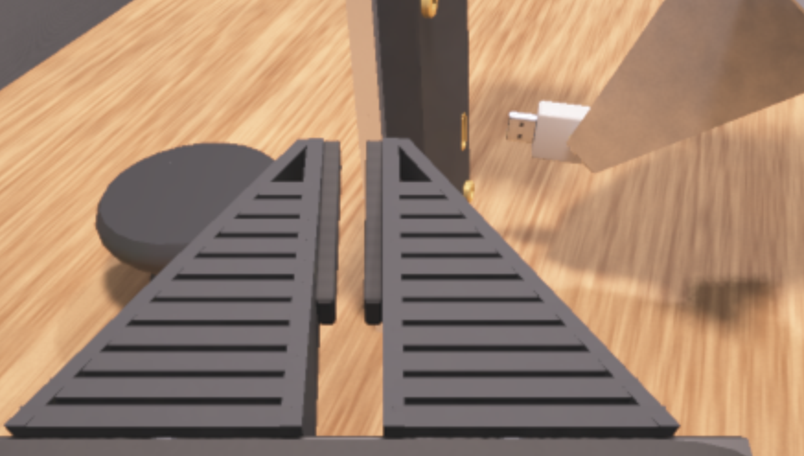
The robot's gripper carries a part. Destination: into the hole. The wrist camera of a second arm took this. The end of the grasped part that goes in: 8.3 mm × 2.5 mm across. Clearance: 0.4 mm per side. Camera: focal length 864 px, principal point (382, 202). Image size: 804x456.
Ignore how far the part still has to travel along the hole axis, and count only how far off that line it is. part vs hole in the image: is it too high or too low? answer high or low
high
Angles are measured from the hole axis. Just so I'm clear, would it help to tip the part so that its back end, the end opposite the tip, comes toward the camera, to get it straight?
Yes
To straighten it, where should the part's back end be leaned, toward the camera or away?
It should be leaned toward the camera.
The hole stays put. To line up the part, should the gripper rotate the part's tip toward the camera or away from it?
Rotate the tip 11° away from the camera.
